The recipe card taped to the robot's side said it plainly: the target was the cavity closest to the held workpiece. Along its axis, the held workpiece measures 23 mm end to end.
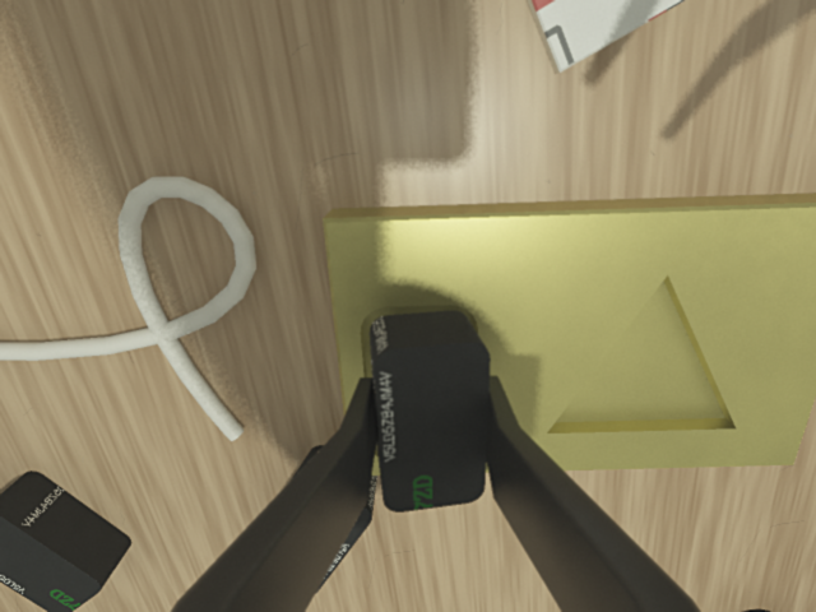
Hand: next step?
Swing the held workpiece's rear end 8.9 deg left, pivoting on its leading end. Shift the held workpiece 5 mm away from the camera. Then slide it straight in.
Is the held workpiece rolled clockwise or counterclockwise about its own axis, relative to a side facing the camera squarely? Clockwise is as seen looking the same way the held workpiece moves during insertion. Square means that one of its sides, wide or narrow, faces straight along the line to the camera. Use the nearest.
clockwise
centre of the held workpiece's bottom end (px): (421, 390)
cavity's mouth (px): (421, 390)
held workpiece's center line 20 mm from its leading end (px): (432, 426)
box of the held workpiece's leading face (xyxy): [368, 308, 469, 464]
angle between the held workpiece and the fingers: 9.5 deg
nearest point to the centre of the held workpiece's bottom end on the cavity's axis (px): (421, 404)
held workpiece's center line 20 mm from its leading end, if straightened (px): (421, 427)
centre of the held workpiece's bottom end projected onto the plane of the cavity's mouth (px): (421, 376)
